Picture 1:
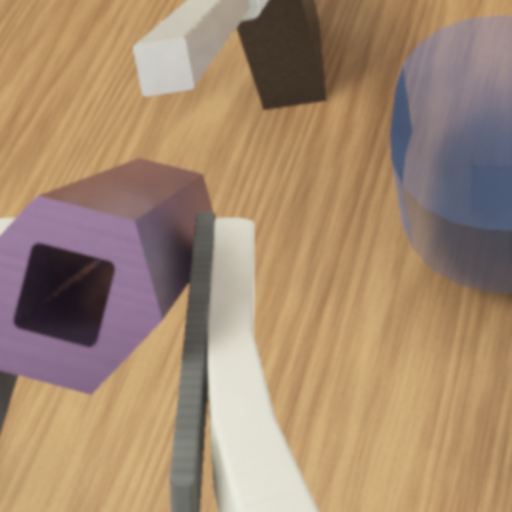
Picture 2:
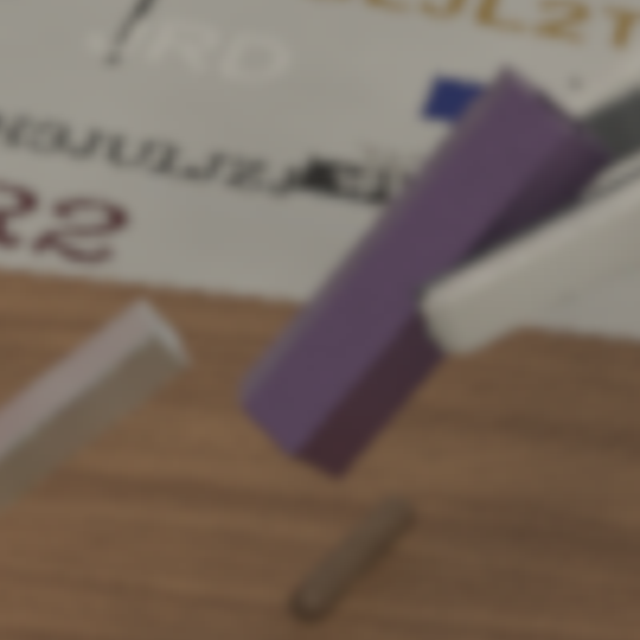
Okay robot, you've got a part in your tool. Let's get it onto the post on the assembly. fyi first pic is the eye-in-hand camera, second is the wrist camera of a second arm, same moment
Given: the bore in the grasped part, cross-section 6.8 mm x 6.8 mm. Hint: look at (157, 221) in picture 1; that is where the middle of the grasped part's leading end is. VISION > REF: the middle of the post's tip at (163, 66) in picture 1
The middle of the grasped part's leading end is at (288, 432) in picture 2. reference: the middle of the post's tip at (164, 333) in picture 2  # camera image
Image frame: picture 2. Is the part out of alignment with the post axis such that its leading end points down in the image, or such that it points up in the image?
Down
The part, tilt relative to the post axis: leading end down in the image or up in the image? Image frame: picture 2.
Down
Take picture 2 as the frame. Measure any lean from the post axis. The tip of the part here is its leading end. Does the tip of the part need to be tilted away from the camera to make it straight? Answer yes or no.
no
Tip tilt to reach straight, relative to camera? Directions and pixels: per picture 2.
5° toward the camera.
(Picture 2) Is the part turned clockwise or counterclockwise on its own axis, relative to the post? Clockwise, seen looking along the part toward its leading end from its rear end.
Clockwise
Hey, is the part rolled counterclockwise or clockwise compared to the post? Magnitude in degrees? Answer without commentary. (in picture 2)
Clockwise, 23°
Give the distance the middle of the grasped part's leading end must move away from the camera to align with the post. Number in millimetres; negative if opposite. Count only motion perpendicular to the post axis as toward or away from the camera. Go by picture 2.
-8.0
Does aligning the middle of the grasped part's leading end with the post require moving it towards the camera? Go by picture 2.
Yes
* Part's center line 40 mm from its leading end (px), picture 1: (78, 283)
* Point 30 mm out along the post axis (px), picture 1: (101, 134)
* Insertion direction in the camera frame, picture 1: [0.10, -0.17, 0.98]
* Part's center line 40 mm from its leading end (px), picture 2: (530, 145)
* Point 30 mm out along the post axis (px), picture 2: (391, 155)
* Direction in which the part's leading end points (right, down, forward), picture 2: [-0.63, 0.72, 0.30]
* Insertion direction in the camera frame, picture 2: [-0.79, 0.58, 0.21]
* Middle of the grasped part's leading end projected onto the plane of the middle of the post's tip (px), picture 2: (269, 447)
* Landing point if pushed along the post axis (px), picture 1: (162, 213)
